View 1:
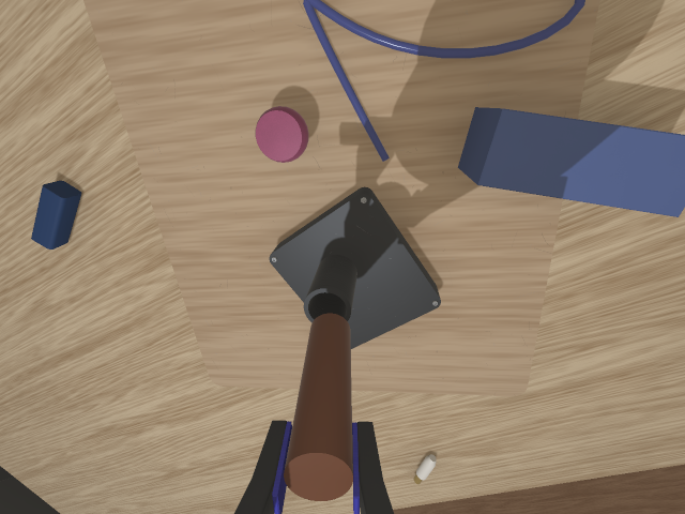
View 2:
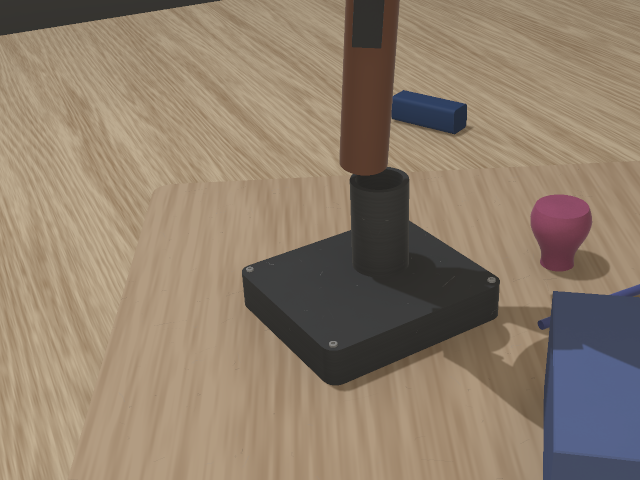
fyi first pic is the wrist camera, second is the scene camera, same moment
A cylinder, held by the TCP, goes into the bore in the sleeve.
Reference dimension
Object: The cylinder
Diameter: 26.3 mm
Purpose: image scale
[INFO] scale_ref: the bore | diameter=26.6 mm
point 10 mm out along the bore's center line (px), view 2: (379, 162)
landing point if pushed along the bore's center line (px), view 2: (363, 182)
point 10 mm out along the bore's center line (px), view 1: (324, 318)
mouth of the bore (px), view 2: (379, 179)
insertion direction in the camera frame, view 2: [0.04, 0.87, 0.49]
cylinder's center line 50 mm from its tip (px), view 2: (368, 78)

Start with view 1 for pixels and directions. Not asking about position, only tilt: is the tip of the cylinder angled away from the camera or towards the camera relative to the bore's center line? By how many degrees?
away, 5.4°

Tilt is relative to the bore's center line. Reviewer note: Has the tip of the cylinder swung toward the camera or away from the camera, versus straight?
The tip has swung 5.4° away from the camera.
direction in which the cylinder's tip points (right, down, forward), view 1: [0.04, -0.35, 0.94]
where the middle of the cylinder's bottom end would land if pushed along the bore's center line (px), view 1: (332, 320)

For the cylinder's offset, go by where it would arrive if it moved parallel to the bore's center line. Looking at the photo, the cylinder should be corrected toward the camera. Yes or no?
Yes

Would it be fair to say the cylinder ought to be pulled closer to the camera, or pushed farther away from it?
pulled

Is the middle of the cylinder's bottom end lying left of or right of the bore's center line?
right

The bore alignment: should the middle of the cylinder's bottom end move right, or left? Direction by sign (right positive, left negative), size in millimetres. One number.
-6
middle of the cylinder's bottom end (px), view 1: (330, 330)
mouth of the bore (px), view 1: (327, 309)

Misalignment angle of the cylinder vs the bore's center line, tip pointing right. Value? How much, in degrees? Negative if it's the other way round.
-4.8
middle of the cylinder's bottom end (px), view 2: (363, 162)
